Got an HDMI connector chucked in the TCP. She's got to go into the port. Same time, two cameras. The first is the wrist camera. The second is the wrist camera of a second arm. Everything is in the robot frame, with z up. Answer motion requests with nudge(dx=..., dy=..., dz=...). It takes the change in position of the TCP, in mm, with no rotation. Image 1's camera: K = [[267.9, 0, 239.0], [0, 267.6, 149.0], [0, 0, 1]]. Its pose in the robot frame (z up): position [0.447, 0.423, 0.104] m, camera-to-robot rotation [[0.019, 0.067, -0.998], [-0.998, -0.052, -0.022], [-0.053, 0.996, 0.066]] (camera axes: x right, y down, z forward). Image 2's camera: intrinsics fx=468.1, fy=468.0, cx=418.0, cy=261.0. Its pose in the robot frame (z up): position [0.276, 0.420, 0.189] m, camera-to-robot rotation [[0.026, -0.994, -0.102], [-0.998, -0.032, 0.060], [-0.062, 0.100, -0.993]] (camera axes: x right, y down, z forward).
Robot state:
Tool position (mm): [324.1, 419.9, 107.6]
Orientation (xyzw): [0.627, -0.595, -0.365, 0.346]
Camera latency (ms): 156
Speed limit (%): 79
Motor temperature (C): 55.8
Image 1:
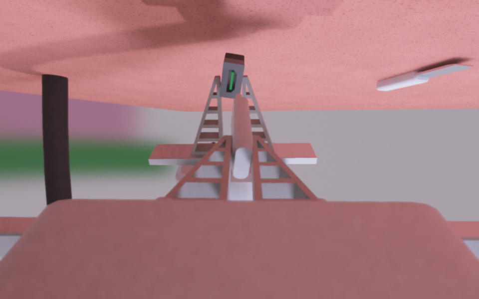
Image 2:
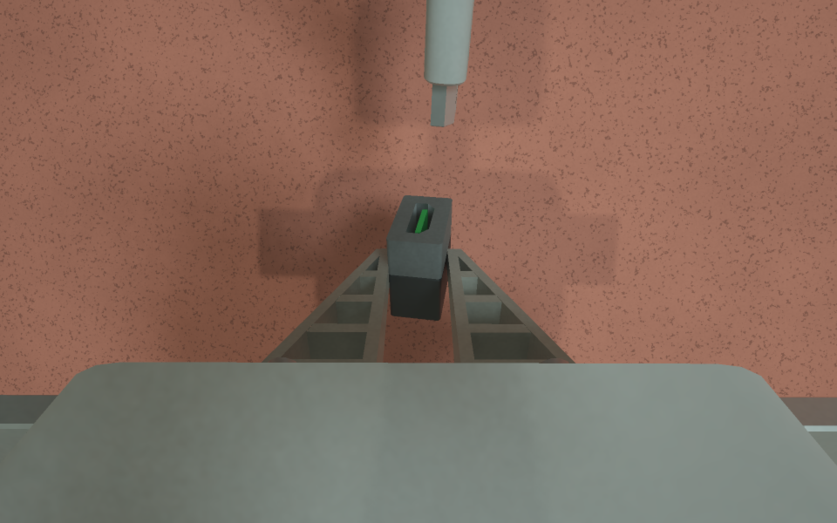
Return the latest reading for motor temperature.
55.8 C
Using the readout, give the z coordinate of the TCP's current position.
107.6 mm
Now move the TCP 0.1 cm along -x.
nudge(dx=-1.0, dy=0.0, dz=0.0)
